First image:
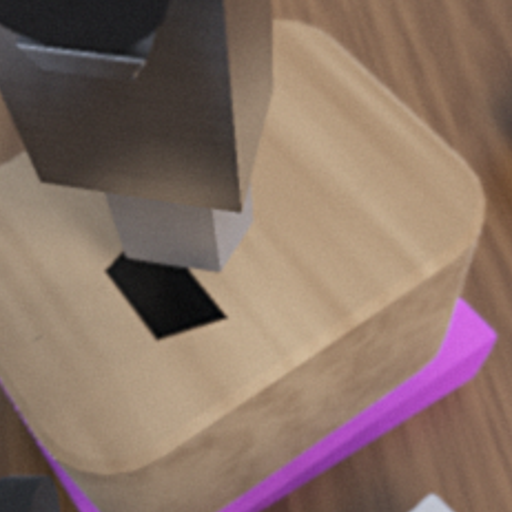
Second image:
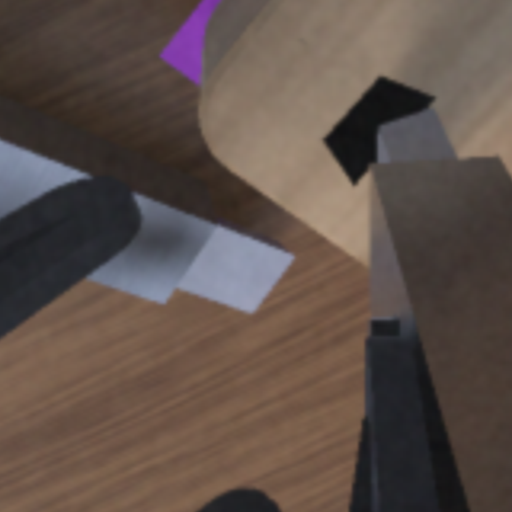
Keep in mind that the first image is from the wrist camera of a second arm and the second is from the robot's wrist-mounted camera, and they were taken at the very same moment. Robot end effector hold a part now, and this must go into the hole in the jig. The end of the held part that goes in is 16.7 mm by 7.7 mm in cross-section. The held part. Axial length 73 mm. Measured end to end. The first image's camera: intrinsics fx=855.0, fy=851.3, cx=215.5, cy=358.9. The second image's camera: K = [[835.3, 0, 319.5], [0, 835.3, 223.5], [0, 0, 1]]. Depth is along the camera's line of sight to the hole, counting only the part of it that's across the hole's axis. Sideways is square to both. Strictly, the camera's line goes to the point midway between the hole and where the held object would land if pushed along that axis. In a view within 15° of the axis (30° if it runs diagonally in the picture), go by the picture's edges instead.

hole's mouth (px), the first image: (159, 286)
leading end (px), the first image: (181, 240)
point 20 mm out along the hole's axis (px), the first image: (130, 194)
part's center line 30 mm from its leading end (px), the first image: (144, 69)
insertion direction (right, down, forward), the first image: [0.10, 0.42, 0.90]
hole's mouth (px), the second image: (373, 126)
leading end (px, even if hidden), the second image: (403, 160)
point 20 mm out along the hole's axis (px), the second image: (397, 185)
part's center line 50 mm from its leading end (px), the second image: (492, 399)
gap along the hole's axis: 6.5 mm
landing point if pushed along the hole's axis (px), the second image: (395, 142)
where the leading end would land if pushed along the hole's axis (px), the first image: (187, 267)
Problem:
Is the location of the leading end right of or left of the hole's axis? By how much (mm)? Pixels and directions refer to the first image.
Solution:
right, 4.2 mm
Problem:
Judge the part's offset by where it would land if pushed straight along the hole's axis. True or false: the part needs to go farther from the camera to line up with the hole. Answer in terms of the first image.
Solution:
False
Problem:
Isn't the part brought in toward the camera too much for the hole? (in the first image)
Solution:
No
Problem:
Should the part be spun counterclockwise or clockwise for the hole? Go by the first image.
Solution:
Clockwise
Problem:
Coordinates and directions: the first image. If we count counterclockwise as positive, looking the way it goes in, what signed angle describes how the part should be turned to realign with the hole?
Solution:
-43°
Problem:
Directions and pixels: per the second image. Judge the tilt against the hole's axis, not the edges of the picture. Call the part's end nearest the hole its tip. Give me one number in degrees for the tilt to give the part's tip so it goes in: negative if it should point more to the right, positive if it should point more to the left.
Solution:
+2°
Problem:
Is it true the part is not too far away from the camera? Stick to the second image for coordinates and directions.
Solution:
No
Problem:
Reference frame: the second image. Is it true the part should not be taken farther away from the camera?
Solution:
Yes
